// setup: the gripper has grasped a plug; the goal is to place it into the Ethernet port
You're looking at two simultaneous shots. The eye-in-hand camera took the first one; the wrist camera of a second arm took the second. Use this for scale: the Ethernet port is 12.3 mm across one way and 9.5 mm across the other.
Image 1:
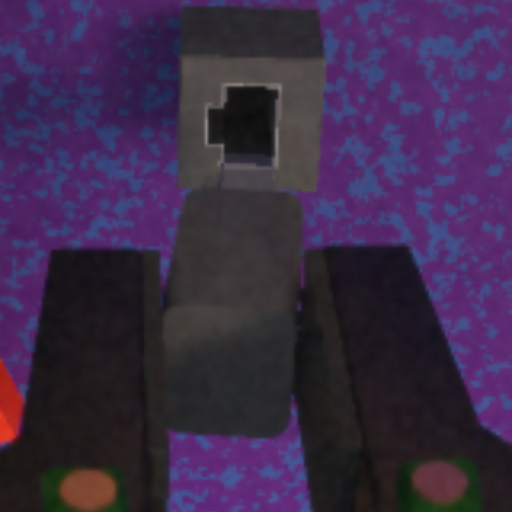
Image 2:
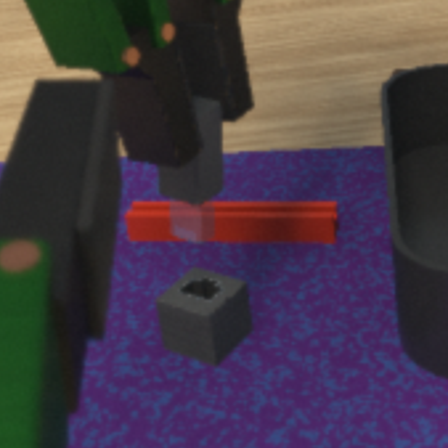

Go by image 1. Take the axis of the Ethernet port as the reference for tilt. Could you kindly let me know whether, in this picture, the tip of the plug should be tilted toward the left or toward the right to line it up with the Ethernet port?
The tip should be tilted toward the left.
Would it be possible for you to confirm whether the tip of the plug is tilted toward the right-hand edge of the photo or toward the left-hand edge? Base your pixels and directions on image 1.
It is tilted toward the right-hand edge.
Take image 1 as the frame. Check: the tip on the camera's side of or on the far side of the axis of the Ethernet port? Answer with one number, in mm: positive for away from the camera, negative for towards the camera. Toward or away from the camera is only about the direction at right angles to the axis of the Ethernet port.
0.4
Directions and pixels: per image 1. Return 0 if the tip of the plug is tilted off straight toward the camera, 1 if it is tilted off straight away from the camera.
1
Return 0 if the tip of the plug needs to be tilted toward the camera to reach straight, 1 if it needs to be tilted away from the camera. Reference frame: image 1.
0
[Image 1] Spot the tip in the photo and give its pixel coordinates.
x=247, y=195
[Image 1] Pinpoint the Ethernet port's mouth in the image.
x=250, y=126
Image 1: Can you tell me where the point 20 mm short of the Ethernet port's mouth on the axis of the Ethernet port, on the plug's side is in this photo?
x=253, y=196
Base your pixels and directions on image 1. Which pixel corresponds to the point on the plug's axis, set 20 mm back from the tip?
x=238, y=268
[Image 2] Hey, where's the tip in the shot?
x=193, y=235
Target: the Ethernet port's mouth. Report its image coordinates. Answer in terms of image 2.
x=201, y=289
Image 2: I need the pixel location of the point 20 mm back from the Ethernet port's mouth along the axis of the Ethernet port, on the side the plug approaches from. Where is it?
x=192, y=233
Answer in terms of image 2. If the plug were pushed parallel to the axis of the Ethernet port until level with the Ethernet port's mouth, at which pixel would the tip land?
x=201, y=288
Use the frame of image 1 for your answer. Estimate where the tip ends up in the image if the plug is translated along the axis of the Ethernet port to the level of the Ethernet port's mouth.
x=244, y=129
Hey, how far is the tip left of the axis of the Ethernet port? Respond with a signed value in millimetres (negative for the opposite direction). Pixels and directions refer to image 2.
-0.1
